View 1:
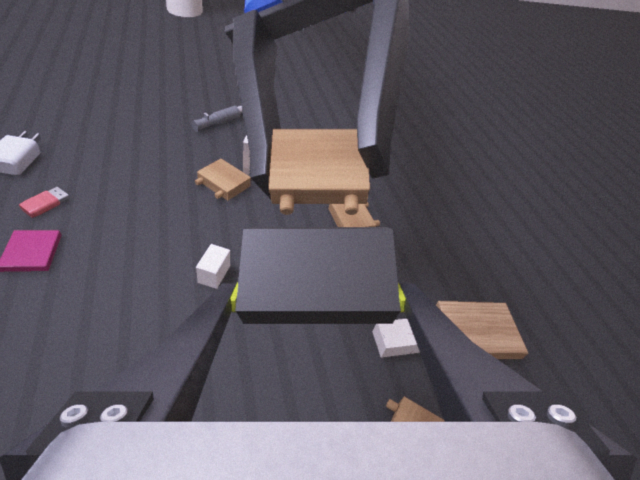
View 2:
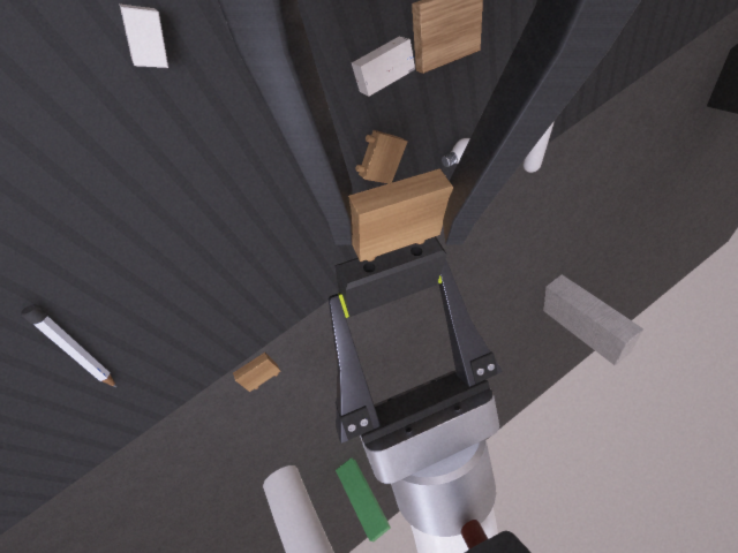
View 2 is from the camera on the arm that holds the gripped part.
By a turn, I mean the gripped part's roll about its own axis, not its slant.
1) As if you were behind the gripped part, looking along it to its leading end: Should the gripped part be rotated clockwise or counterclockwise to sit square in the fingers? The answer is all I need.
clockwise

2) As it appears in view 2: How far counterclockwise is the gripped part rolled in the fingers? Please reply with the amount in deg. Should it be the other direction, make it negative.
22

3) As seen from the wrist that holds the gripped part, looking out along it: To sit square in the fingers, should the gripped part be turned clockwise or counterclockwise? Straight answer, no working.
clockwise

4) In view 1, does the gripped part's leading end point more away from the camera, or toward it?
toward
